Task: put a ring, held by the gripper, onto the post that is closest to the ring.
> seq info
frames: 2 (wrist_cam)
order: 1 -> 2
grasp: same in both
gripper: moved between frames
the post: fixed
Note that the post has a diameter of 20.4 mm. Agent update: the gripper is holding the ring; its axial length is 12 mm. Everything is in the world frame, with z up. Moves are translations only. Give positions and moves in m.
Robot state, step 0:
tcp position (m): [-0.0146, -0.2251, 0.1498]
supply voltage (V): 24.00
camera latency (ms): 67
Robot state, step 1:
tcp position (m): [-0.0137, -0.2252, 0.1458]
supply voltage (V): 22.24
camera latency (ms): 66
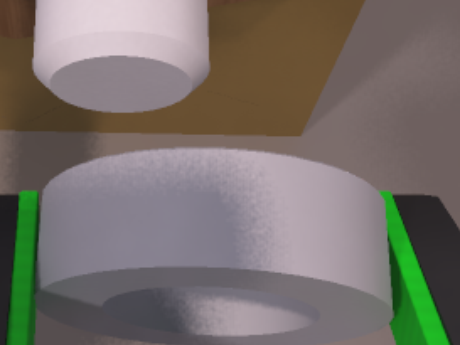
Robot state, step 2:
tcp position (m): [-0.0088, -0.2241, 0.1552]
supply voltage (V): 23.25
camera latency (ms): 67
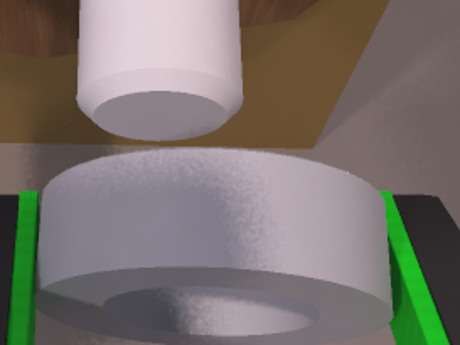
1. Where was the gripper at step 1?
[-0.0137, -0.2252, 0.1458]
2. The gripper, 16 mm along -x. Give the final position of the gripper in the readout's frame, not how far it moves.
[-0.0248, -0.2241, 0.1552]
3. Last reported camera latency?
67 ms
